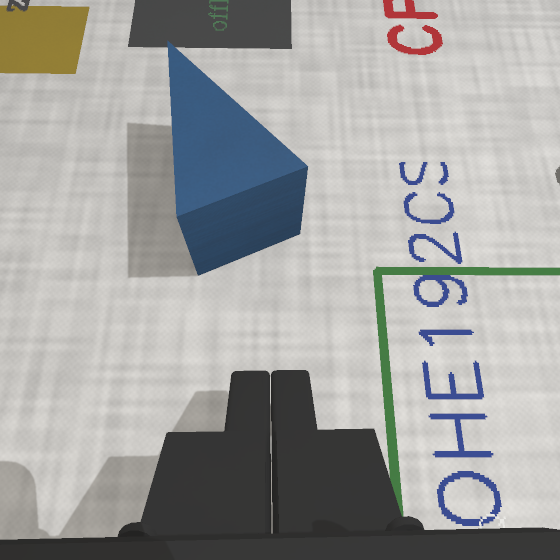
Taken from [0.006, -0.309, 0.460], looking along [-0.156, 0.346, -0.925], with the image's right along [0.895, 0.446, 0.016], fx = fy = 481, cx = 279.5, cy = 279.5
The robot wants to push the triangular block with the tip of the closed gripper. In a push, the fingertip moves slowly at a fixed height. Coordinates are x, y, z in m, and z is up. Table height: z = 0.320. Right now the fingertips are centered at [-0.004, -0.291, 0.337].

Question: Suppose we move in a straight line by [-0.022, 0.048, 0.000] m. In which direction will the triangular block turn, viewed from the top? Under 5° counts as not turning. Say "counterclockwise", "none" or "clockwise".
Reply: counterclockwise
